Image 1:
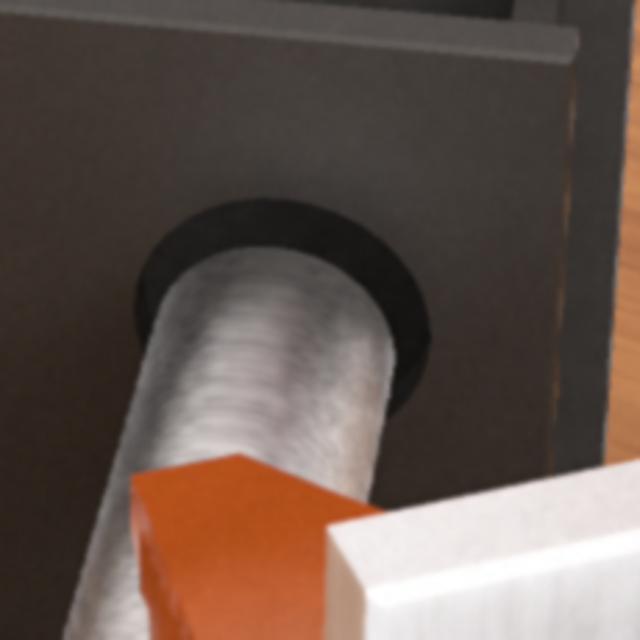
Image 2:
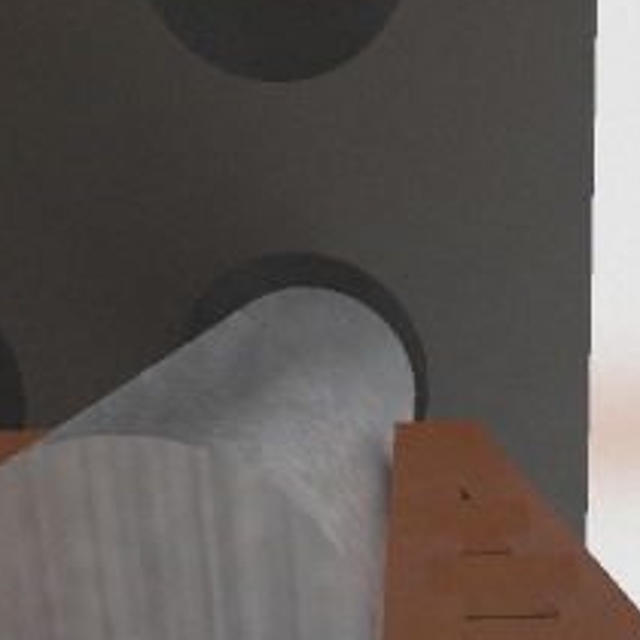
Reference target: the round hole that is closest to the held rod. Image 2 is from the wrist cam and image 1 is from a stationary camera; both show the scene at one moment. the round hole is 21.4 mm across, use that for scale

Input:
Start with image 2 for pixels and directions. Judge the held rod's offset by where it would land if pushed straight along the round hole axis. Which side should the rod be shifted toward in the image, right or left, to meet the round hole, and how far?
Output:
Left, 1.2 mm

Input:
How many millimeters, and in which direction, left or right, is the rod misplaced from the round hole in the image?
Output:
1.2 mm, right

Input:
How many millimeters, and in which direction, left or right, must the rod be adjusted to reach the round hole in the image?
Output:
1.2 mm, left
